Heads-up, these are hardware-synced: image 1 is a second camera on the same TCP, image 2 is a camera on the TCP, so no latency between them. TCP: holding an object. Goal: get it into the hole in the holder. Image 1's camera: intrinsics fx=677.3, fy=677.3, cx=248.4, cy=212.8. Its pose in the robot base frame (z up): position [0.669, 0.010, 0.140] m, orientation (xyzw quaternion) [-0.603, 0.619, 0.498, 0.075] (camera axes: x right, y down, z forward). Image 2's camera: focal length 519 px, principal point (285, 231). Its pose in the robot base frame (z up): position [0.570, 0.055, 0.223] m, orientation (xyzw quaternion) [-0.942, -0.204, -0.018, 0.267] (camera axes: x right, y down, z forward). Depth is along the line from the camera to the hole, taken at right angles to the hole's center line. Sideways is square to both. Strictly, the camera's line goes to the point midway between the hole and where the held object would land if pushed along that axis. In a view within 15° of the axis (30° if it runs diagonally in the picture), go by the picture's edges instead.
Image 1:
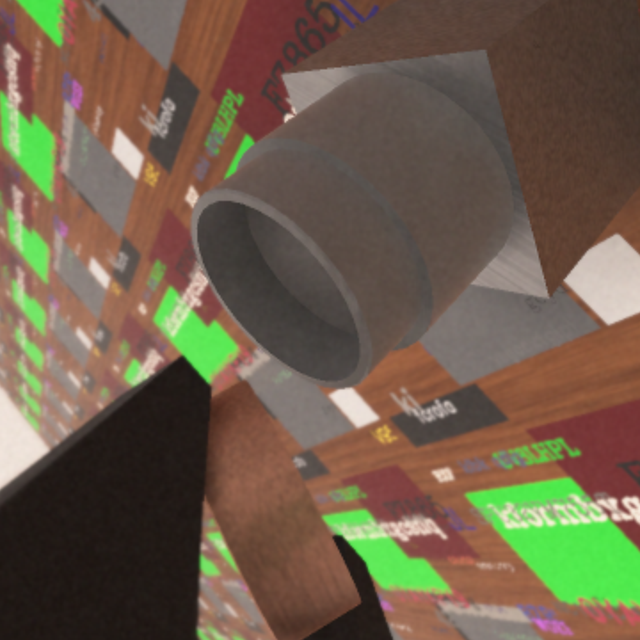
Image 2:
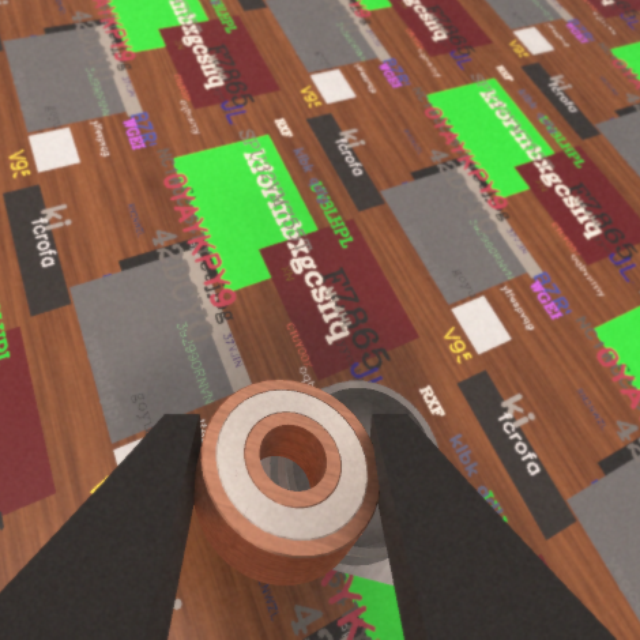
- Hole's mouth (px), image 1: (271, 294)
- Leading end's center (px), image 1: (298, 484)
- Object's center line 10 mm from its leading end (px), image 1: (240, 518)
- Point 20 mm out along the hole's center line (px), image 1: (181, 372)
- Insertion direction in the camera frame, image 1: [0.69, -0.53, 0.49]
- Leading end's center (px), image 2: (279, 487)
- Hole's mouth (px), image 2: (365, 462)
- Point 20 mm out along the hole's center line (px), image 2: (391, 451)
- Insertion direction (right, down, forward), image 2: [-0.14, 0.49, 0.86]
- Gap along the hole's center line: 16.4 mm
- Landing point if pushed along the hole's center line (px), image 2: (269, 492)
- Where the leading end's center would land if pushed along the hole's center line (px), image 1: (365, 411)
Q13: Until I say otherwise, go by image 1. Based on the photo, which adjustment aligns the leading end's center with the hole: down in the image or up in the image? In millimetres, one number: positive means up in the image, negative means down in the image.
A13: 23.8
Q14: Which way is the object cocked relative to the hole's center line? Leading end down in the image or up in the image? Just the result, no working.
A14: Down
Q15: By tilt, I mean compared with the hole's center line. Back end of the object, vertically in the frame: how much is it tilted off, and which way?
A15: 15°, up
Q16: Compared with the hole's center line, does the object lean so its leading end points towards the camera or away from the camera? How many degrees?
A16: Towards, 17 degrees
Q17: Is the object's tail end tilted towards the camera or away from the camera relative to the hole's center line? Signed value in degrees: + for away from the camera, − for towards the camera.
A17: 17
